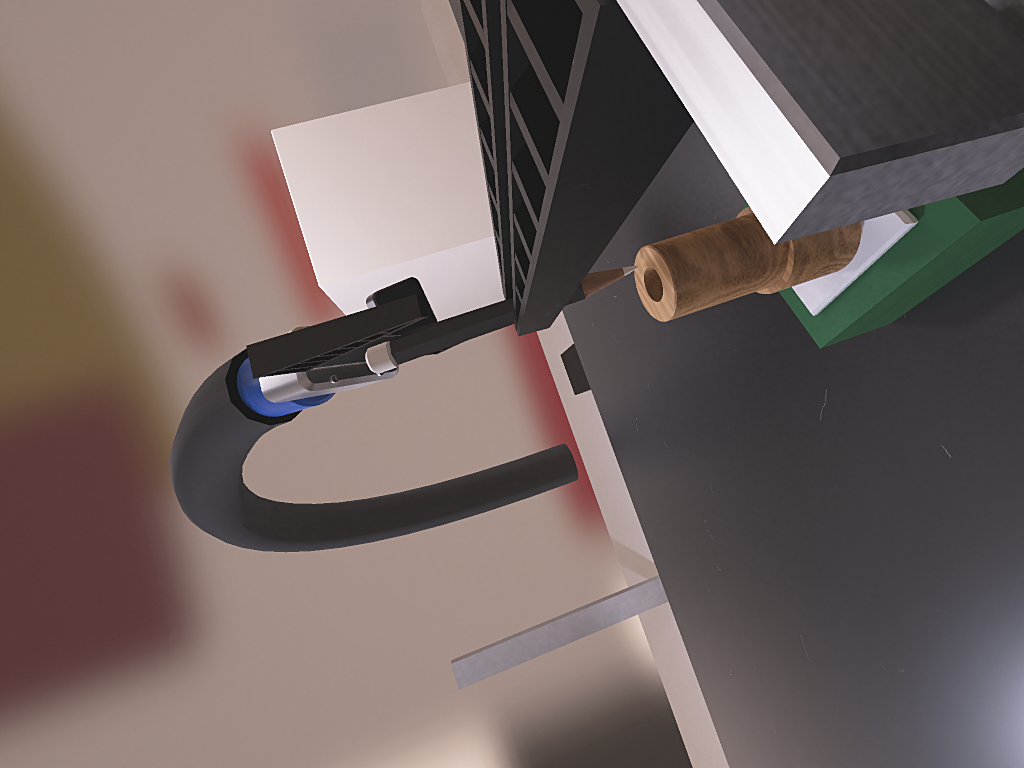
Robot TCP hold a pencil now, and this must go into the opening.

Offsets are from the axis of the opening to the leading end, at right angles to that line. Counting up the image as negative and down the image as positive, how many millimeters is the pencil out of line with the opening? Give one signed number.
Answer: -6.3 mm
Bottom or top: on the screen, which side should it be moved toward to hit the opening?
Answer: bottom
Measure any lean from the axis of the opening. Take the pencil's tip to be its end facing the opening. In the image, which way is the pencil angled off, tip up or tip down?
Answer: Tip up
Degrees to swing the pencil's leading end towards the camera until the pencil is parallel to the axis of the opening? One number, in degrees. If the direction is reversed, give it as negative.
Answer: -14
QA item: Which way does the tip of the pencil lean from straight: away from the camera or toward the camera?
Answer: The tip leans 14° toward the camera.
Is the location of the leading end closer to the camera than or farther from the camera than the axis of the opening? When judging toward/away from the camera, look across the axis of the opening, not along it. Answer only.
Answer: Farther
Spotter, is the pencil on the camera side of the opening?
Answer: No
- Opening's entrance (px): [653, 284]
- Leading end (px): [637, 266]
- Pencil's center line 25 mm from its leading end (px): [555, 296]
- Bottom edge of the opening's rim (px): [657, 302]
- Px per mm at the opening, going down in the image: 3.5
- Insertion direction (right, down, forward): [0.94, -0.31, 0.13]
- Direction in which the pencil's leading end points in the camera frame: [0.94, -0.32, -0.12]
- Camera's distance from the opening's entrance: 14.5 cm
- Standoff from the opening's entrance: 1.7 mm
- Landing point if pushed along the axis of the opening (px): [642, 265]
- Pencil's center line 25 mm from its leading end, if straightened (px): [557, 291]
